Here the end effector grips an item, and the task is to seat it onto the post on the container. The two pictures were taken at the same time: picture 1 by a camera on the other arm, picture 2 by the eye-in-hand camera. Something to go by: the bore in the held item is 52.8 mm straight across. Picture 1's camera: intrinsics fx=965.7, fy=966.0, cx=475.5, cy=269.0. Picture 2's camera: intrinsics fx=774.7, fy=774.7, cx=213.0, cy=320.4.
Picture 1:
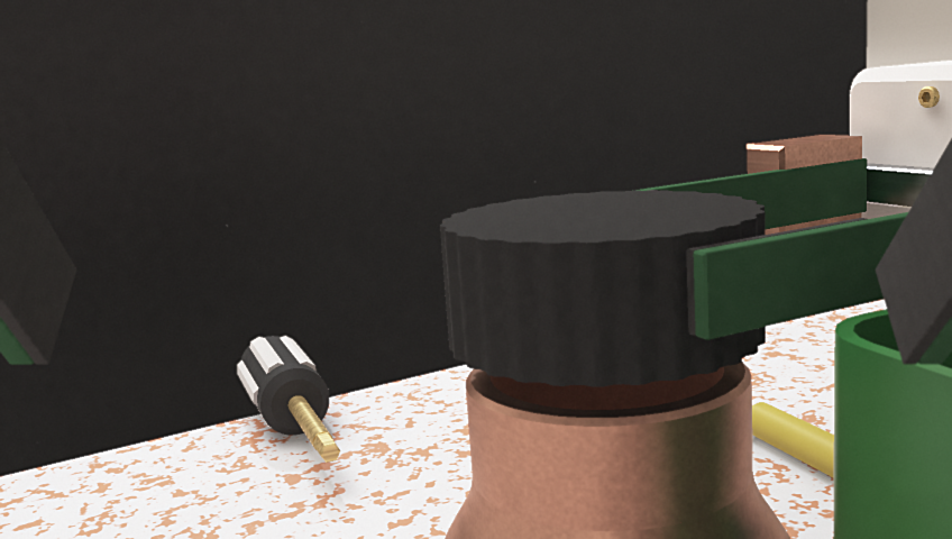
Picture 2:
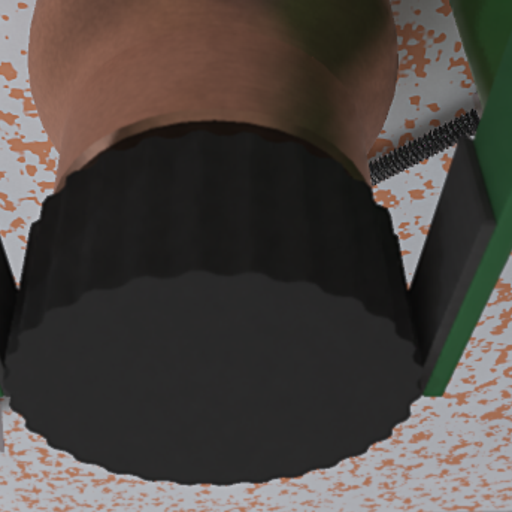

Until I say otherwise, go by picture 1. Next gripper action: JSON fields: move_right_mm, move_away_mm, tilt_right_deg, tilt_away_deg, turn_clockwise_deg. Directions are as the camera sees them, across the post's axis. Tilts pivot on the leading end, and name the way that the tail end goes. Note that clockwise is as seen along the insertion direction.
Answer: {"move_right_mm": -0.1, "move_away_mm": 0.0, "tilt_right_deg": 0, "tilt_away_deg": 0, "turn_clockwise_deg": 0}
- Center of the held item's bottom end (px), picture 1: (604, 335)
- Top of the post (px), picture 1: (605, 369)
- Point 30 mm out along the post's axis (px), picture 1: (597, 208)
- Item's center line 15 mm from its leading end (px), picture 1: (600, 255)
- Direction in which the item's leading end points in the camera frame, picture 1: [0.07, 0.98, 0.20]
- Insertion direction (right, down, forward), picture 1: [0.07, 0.98, 0.20]
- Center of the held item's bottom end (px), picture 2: (213, 273)
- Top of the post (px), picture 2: (213, 243)
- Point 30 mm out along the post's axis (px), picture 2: (212, 407)
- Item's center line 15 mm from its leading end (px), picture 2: (213, 354)
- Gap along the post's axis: 6 mm
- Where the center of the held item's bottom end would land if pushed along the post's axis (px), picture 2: (213, 242)
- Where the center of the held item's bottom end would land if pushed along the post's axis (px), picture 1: (605, 369)
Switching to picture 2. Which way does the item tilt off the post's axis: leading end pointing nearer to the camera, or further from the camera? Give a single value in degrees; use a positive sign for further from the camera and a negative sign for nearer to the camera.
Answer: 0
